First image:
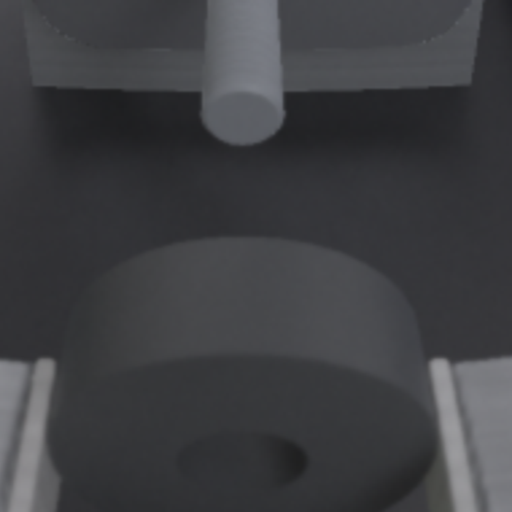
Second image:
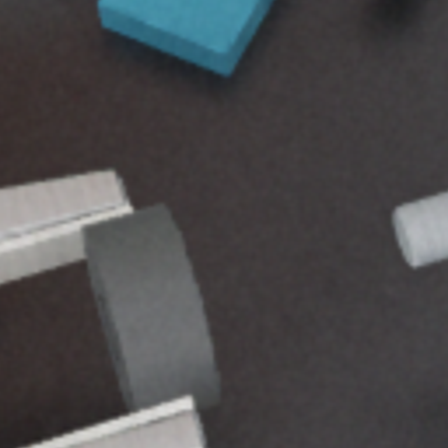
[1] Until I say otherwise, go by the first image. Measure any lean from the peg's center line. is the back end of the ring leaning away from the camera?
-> no
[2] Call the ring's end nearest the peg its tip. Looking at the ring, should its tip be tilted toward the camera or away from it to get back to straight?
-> toward
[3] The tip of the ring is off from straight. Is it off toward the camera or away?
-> away
